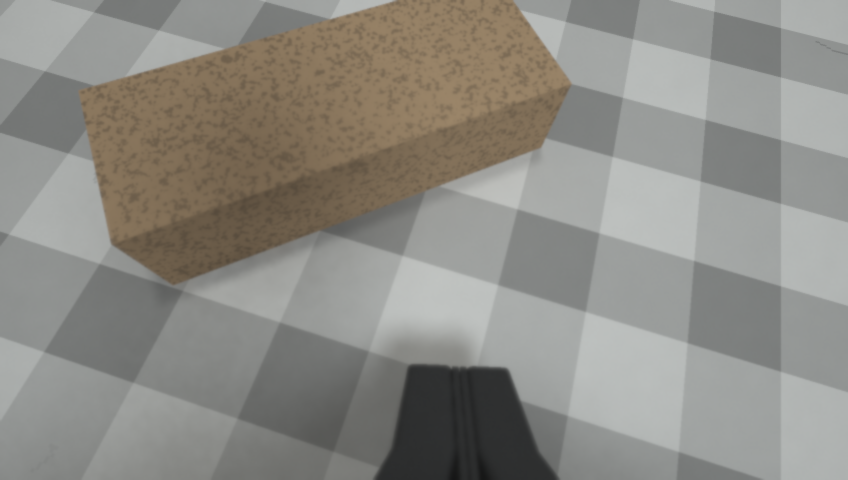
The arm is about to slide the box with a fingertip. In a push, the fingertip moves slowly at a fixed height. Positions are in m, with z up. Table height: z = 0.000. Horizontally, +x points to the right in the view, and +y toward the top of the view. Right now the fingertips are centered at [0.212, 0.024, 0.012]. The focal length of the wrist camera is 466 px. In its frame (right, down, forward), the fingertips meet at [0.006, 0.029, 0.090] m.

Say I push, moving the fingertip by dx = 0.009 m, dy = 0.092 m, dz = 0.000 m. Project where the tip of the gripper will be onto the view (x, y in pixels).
[479, 33]

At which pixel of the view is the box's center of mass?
[340, 122]

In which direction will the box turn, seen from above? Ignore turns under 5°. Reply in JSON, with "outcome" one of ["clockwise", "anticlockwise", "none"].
{"outcome": "anticlockwise"}
